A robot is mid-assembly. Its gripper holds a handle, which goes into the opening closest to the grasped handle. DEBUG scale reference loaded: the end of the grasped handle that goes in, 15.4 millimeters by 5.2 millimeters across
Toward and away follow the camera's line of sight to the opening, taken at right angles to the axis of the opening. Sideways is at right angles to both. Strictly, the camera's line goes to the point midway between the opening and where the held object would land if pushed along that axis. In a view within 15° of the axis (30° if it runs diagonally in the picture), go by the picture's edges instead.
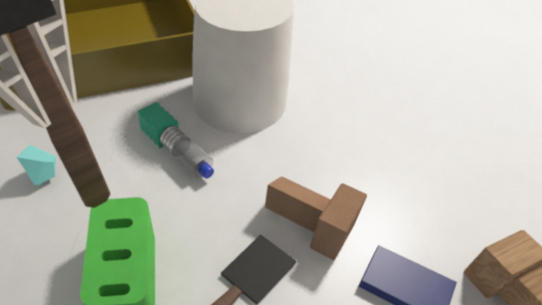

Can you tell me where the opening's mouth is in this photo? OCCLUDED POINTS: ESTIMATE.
(118, 223)
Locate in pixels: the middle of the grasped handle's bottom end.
(99, 203)
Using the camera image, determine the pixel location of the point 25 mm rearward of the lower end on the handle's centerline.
(85, 173)
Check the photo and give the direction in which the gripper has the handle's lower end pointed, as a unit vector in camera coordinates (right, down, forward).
[0.07, 0.61, 0.79]
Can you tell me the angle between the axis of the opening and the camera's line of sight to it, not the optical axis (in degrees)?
36°
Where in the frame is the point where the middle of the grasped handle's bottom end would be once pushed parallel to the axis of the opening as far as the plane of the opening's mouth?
(107, 224)
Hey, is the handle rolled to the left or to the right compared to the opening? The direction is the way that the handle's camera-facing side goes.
Right
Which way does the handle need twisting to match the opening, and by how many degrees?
Clockwise, 29°
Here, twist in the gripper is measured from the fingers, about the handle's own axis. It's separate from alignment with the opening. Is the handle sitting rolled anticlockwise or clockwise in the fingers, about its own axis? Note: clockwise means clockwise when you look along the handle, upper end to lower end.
Clockwise
